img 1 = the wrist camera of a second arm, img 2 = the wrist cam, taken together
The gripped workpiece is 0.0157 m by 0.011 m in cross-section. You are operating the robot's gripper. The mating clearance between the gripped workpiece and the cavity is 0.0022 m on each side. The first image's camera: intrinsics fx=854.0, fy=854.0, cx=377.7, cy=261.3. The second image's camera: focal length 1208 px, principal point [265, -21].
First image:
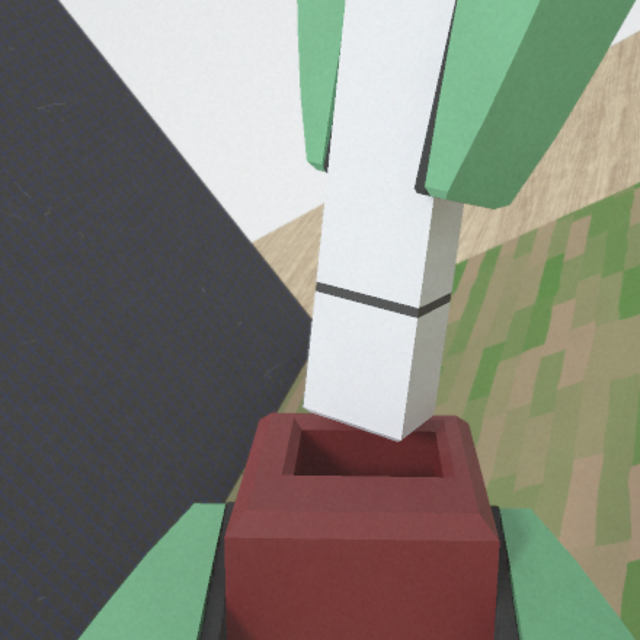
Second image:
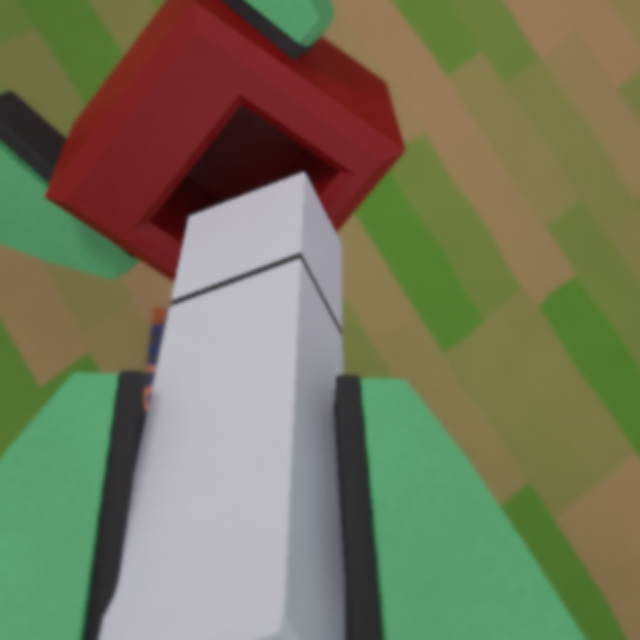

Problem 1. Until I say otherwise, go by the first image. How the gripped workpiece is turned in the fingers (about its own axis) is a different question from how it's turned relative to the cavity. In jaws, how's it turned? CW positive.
-27°

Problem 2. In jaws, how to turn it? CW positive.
+27°

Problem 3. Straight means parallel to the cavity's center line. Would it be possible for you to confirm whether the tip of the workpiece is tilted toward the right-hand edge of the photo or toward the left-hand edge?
It is tilted toward the left-hand edge.

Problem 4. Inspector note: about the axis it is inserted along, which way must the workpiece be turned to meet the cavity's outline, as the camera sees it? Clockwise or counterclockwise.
counterclockwise

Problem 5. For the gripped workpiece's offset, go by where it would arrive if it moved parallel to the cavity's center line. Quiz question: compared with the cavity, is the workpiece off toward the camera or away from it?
Away from it

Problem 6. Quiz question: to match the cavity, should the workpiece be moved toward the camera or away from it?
Toward it
